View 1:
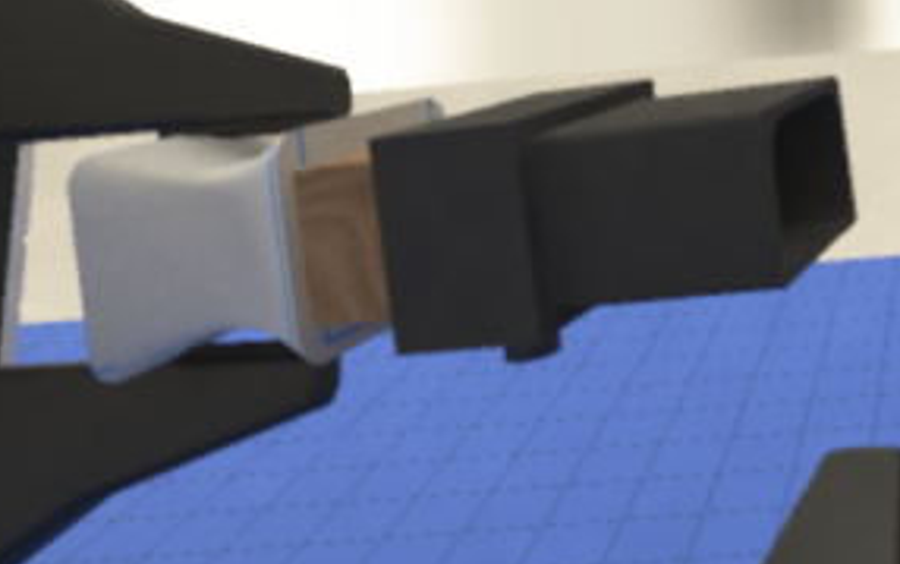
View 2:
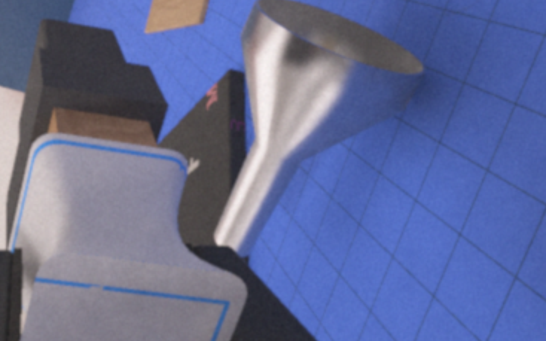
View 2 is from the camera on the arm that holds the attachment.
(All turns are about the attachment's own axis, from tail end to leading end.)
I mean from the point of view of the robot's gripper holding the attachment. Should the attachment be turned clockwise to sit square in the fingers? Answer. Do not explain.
No
